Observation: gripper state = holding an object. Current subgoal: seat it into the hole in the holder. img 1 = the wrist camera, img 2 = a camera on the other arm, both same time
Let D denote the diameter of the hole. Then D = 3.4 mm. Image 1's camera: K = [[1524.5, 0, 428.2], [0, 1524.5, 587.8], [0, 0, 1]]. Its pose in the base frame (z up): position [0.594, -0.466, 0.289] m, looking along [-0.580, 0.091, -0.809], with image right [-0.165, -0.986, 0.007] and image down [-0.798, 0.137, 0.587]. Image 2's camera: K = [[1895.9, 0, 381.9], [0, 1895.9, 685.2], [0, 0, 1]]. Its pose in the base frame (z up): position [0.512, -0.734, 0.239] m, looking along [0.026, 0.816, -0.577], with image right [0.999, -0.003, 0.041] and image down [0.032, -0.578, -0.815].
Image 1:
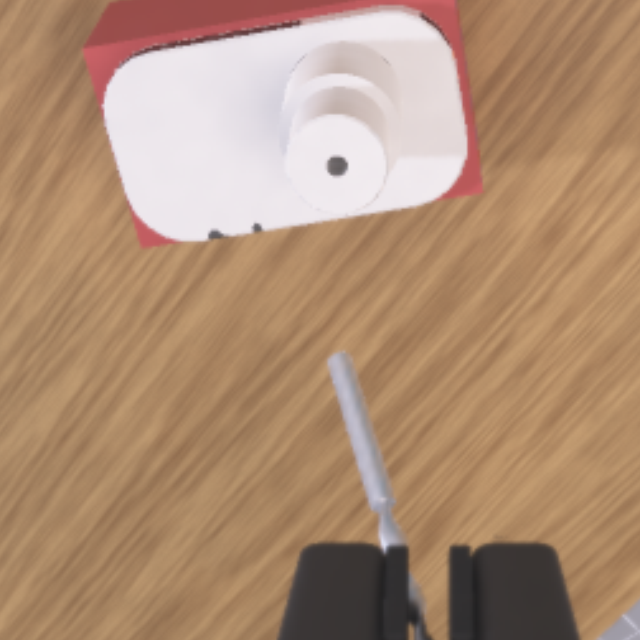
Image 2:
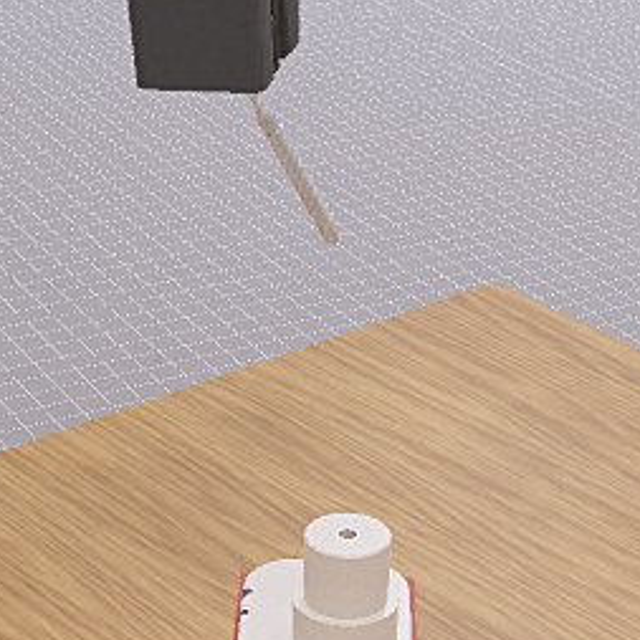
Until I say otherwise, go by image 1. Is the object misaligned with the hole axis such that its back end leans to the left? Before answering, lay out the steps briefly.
Leading end at (339, 358)
30 mm back along its center line: (400, 563)
If it were straight, that would be at (327, 487)
The difference has a component of 83.6 px to the right
At about 9.0 px/mm, that's 83.6 / 9.0 = 9.3 mm
Its back end leans asin(9.3 / 30) = 18° that way, so its leading end points to the left
Answer: No

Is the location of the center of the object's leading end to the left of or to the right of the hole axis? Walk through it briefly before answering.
Leading end at (339, 358), hole at (336, 166)
Gap along the axis ≈ 56.4 mm
Pushed straight in, it lands at (354, 187)
Its miss has a component of 19.2 px to the right
Scale that way ≈ 6.56 px/mm
Offset = 19.2 / 6.56 = 2.9 mm
Answer: Right

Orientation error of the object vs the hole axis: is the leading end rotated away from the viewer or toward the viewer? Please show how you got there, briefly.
Leading end at (339, 358)
30 mm back along its center line: (400, 563)
If it were straight, that would be at (327, 487)
The difference has a component of 86.8 px away from the viewer
At about 7.5 px/mm, that's 86.8 / 7.5 = 11.6 mm
Its back end leans asin(11.6 / 30) = 23° that way, so its leading end points toward the viewer
Answer: Toward

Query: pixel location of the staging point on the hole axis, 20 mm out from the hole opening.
(330, 217)

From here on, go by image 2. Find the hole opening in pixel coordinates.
(347, 534)

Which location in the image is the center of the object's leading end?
(335, 239)

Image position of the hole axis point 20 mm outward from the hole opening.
(351, 435)

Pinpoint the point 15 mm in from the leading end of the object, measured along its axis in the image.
(293, 165)

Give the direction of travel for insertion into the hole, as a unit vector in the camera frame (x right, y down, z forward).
[-0.04, 0.82, 0.58]

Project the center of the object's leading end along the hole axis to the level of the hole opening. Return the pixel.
(326, 538)
